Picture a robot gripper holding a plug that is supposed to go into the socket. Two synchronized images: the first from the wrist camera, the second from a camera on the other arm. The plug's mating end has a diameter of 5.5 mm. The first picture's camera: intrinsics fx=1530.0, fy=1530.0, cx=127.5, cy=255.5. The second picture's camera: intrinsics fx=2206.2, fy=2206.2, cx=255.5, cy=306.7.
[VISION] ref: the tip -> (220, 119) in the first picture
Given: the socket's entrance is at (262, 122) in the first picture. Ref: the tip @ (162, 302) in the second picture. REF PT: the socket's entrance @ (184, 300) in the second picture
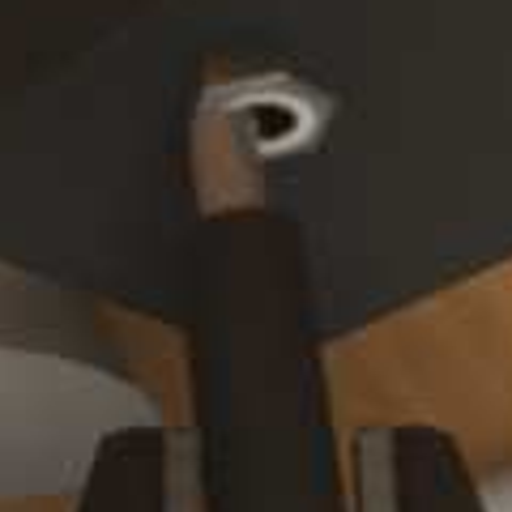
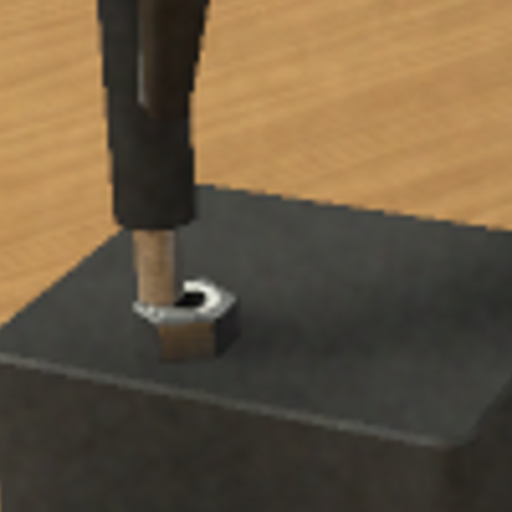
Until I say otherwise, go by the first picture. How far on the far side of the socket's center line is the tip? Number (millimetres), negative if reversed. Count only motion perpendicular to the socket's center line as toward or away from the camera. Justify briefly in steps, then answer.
The first picture: tip at (220, 119), socket at (262, 122)
The second picture: tip at (162, 302), socket at (184, 300)
Let g be the gap along the axis, d the offset away from the first picture's camera, and s the offset to the right in the first picture
s ≈ -3.4 mm
In the first picture it looks -0.5 mm out along the axis: 0.83 g + 0.56 d + 0.01 s = -0.5
In the second picture it looks -2.7 mm across the axis (right is positive): 0.96 d - 0.28 s = -2.7
Solving: g = 2.0 mm, d = -3.8 mm
=> -3.8
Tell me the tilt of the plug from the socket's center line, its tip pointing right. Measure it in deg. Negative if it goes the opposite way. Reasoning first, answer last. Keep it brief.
Tip at (220, 119)
30 mm back along its center line: (270, 473)
If it were straight, that would be at (238, 471)
The difference has a component of 31.6 px right
At about 14.19 px/mm, that's 31.6 / 14.19 = 2.2 mm
Its tail end leans asin(2.2 / 30) = 4° that way, so its tip points left
=> -4
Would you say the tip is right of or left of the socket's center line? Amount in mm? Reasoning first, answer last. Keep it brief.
Tip at (220, 119), socket at (262, 122)
Gap along the axis ≈ 2.0 mm
Pushed straight in, it lands at (219, 99)
Its miss has a component of 41.3 px left
Scale that way ≈ 12.28 px/mm
Offset = 41.3 / 12.28 = 3.4 mm
=> 3.4 mm left
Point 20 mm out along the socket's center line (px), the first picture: (277, 340)
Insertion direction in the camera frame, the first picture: [-0.01, -0.87, 0.49]
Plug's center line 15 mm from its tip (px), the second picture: (153, 185)
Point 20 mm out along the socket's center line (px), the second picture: (172, 149)
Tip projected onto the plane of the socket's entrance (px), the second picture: (163, 317)
